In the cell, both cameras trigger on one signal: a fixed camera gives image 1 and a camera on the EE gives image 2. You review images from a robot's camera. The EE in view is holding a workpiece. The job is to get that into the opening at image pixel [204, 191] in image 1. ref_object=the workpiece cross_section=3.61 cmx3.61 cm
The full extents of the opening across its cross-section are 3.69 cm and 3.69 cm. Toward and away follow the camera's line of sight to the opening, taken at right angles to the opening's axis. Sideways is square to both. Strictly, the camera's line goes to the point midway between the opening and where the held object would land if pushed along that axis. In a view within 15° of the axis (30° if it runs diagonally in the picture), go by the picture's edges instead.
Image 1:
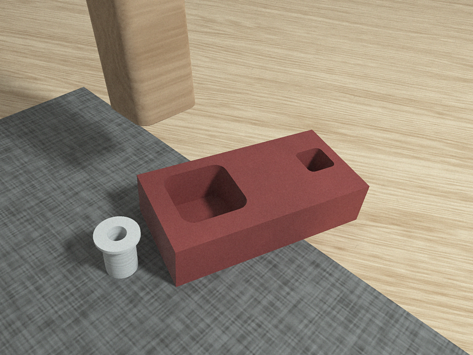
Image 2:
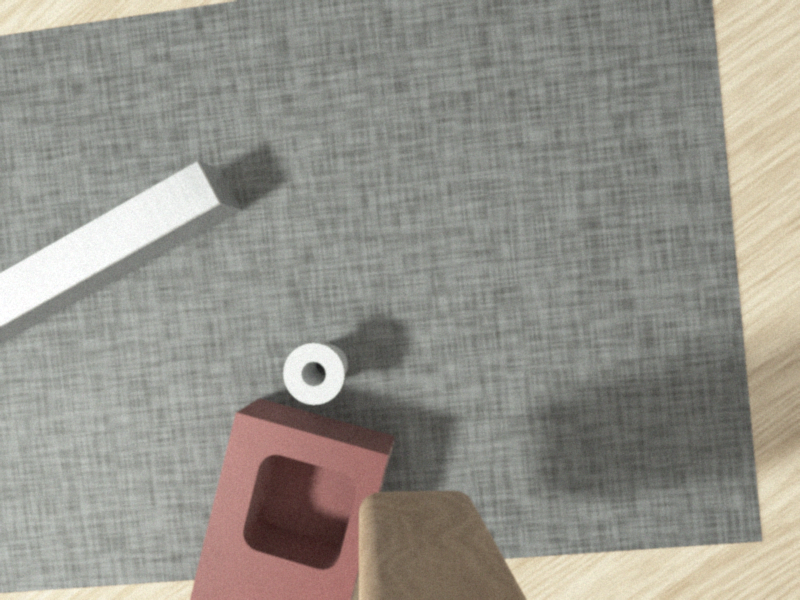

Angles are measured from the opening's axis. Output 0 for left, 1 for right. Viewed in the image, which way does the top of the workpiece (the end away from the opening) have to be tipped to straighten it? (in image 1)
1
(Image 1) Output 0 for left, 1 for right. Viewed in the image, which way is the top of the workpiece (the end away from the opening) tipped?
0
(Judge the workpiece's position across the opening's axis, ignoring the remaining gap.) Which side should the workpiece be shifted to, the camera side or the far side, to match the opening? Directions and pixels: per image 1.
The camera side, 35.7 mm.
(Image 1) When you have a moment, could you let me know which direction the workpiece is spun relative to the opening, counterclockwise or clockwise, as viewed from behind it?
Counterclockwise
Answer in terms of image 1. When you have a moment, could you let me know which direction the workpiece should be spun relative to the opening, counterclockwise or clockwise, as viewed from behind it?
Clockwise
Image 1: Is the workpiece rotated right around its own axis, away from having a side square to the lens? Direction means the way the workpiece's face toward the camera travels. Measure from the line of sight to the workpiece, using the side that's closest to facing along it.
yes
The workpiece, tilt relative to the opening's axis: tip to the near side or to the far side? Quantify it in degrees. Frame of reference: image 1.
near side, 6°
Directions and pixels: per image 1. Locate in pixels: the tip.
(153, 105)
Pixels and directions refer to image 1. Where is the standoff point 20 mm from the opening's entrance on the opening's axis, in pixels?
(206, 163)
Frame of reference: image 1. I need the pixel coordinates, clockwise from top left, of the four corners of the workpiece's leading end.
(108, 105), (162, 85), (199, 104), (142, 128)
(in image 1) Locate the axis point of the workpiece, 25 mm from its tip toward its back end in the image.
(145, 60)
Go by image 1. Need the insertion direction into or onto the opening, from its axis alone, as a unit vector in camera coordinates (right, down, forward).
[-0.08, 0.73, 0.67]
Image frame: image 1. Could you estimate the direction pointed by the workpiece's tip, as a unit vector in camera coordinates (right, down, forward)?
[0.04, 0.80, 0.60]
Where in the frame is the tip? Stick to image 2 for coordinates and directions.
(416, 548)
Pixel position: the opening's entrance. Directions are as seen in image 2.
(299, 512)
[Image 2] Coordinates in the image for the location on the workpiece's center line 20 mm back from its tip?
(423, 575)
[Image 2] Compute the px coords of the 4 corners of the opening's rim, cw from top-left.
(262, 450), (360, 477), (335, 574), (238, 545)
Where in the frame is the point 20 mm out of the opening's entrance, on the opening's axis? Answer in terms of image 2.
(284, 533)
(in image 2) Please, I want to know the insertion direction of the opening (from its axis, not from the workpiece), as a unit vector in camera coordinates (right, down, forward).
[0.09, -0.04, 1.00]
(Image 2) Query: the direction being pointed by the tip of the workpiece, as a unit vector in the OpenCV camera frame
[-0.07, -0.01, 1.00]
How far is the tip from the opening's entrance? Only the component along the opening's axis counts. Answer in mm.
30.5 mm
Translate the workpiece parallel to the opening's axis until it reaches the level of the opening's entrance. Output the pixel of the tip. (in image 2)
(422, 513)
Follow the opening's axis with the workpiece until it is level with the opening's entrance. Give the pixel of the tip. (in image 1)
(155, 149)
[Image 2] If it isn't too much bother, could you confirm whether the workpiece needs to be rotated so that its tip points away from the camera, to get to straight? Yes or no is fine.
No
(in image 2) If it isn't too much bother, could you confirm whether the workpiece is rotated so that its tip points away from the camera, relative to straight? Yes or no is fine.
Yes
